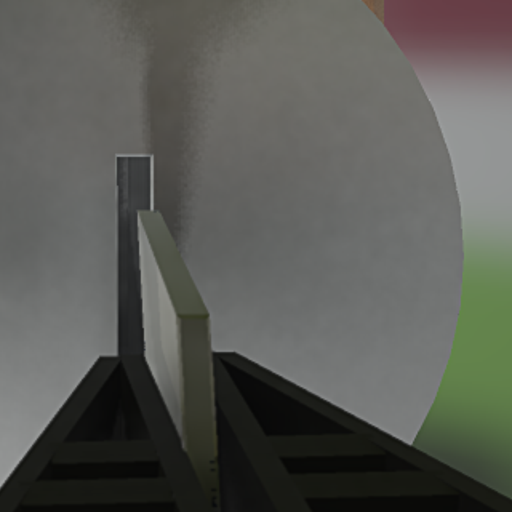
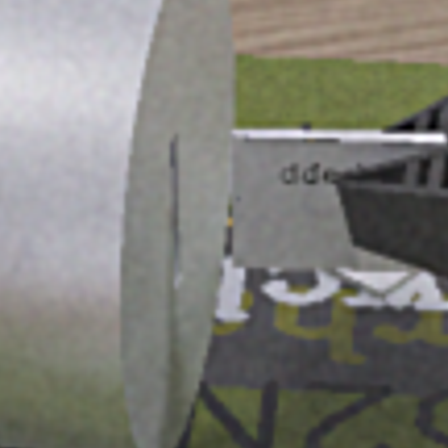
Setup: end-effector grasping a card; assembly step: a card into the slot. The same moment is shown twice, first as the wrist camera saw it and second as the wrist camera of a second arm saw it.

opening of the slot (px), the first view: (134, 272)
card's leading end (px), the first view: (154, 329)
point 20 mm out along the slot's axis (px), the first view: (181, 336)
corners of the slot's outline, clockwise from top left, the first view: (117, 156), (150, 156), (151, 388), (118, 388)
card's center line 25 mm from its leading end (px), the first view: (188, 449)
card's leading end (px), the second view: (231, 200)
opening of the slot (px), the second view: (175, 212)
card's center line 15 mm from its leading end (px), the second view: (329, 202)
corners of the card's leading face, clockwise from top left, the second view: (230, 129), (233, 260), (232, 268), (229, 136)
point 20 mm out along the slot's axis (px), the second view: (303, 224)
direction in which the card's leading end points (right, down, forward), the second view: [-1.00, -0.03, -0.01]
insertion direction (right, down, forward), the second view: [-0.99, -0.11, 0.09]
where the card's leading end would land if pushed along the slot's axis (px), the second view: (174, 195)
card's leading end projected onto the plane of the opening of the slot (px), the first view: (136, 301)

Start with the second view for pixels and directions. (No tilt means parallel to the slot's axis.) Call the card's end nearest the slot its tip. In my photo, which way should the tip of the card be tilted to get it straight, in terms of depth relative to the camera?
Away from the camera

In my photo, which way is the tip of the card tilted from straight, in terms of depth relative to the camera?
Toward the camera

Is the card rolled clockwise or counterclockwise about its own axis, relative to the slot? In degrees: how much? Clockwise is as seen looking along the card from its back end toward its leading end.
counterclockwise, 3.0°

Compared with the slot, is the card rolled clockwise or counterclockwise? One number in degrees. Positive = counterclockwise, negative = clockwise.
3.0

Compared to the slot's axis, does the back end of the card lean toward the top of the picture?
yes

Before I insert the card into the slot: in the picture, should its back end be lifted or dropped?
Dropped

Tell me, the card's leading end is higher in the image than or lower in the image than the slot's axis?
higher

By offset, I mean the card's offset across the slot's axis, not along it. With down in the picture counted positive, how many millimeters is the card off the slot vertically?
-2.6 mm

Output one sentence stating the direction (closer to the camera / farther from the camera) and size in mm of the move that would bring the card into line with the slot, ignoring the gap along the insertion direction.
Move it 1.8 mm farther from the camera.

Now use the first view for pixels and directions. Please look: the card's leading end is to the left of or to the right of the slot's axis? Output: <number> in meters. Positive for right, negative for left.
0.0002
